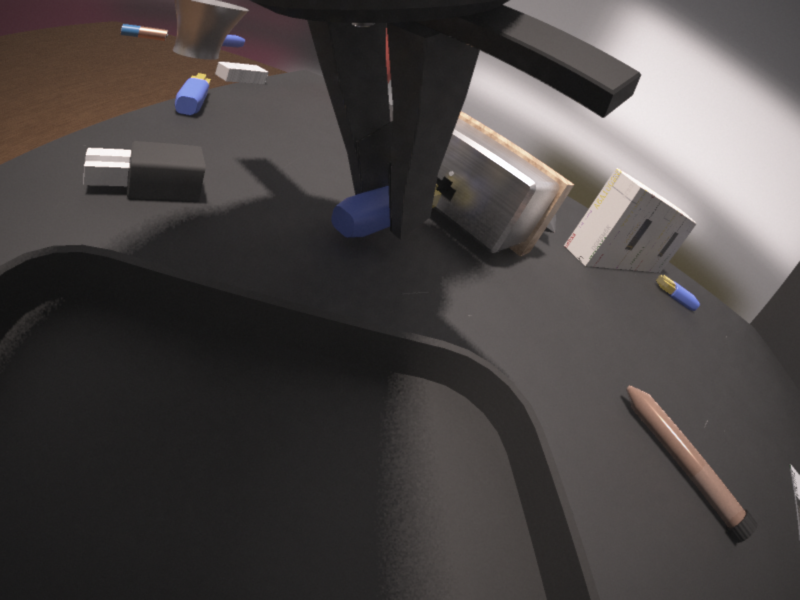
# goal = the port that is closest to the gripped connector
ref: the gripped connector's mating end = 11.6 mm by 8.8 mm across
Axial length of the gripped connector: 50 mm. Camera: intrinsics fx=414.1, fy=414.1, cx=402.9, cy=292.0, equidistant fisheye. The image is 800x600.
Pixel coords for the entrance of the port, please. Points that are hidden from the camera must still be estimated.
(442, 189)
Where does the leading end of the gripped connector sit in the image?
(429, 192)
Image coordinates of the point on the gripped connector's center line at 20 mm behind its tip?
(398, 202)
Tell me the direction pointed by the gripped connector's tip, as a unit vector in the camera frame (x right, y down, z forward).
[0.63, -0.37, 0.68]
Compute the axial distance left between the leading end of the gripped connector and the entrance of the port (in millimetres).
10.0
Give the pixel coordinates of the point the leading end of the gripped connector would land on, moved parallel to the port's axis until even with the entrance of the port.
(441, 191)
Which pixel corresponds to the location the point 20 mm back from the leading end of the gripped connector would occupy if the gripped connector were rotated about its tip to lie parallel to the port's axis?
(400, 194)
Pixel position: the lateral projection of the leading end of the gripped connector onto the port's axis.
(430, 190)
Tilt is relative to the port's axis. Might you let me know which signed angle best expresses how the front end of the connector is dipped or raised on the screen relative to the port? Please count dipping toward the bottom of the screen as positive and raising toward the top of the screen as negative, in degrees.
-9°
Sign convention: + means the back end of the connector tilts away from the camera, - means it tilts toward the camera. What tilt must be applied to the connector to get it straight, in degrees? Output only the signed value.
-4
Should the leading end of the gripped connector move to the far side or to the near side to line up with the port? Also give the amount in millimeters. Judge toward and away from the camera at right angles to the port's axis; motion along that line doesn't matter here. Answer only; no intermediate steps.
0.8 mm to the near side
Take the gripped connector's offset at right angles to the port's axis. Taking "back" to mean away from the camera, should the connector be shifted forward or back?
forward
